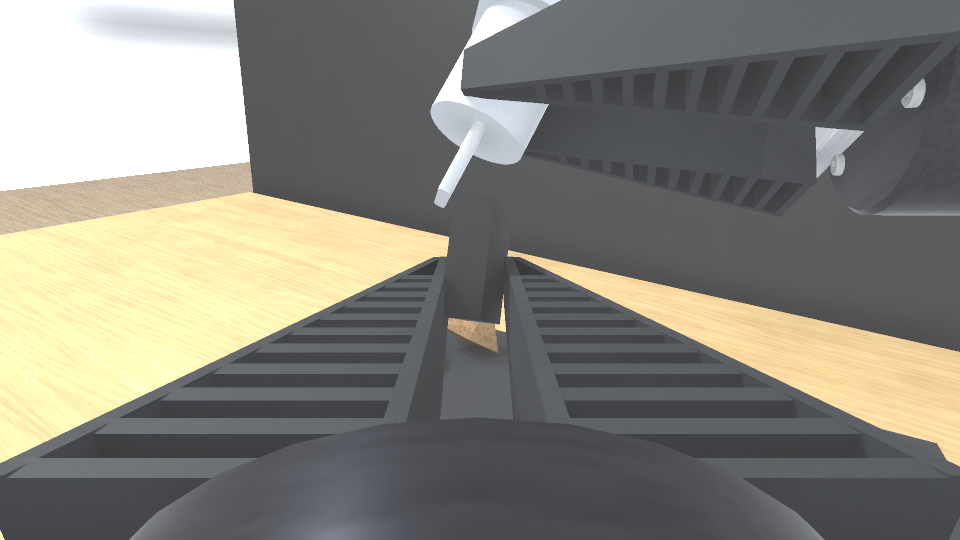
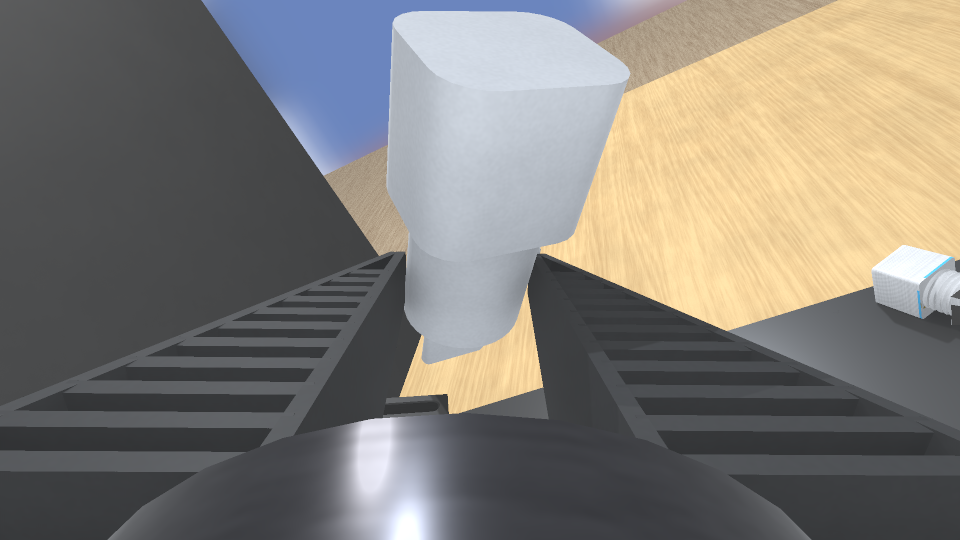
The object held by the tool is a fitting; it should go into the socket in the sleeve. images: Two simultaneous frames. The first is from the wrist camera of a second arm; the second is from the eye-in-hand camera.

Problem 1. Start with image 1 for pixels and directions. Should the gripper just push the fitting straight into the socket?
Not yet. Tilt the fitting's back end 20° to the left and 2° nearer to the camera, pivoting on its tip. Roll it 21° clockwise, as seen from its back end. Move the fitting 10.3 mm to the right and 16.3 mm nearer to the camera. Then push it straight in.
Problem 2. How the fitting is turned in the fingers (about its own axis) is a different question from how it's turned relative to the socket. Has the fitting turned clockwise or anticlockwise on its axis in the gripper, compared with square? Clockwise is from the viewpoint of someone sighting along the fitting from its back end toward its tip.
anticlockwise
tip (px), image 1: (441, 198)
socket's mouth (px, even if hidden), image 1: (485, 208)
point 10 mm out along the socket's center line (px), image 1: (491, 163)
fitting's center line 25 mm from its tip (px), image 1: (486, 114)
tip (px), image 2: (452, 352)
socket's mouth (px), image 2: (401, 407)
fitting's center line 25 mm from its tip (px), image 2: (465, 285)
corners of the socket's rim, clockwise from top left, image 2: (365, 405), (437, 400), (438, 410), (363, 415)
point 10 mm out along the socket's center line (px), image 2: (398, 373)
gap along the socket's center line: 4.8 mm
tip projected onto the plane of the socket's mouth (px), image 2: (453, 368)
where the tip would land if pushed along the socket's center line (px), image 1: (438, 218)
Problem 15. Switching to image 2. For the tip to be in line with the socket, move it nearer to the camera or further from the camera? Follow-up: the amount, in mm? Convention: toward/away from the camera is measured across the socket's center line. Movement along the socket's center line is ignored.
13.9 mm nearer
